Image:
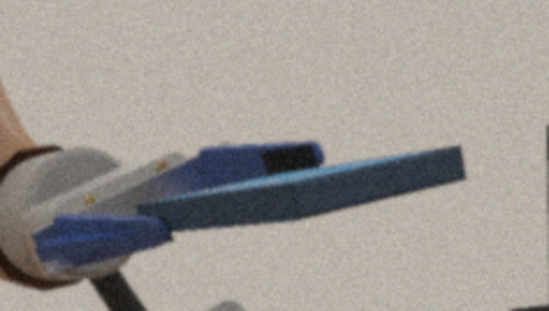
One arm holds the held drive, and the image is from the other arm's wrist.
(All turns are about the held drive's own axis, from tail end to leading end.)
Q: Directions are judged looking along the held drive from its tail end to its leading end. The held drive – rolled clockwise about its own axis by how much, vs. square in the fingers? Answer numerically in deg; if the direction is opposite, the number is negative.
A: -12

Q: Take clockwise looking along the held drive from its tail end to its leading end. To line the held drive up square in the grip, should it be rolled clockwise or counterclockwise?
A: Clockwise

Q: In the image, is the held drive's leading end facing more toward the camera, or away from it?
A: Toward
